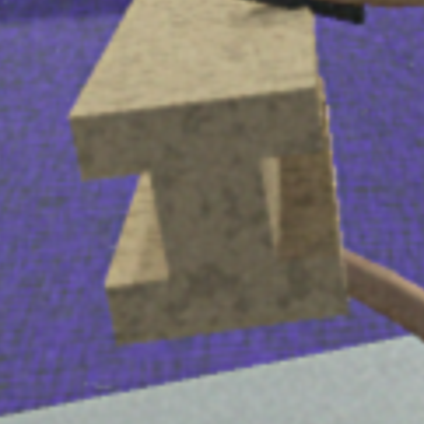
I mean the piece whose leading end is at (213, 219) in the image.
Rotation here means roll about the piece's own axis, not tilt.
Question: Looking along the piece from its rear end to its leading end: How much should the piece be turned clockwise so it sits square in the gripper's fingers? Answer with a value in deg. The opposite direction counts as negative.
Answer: -19

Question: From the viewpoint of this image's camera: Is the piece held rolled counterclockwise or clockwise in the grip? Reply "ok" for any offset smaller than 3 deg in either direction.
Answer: counterclockwise

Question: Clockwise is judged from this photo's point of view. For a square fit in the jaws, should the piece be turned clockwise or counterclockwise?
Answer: clockwise
